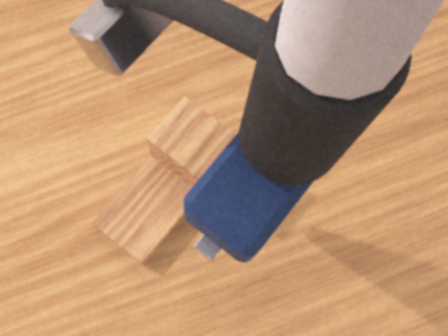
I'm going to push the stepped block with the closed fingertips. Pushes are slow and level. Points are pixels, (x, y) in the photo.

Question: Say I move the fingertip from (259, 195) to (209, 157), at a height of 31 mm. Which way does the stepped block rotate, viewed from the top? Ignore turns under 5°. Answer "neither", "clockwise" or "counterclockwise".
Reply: counterclockwise
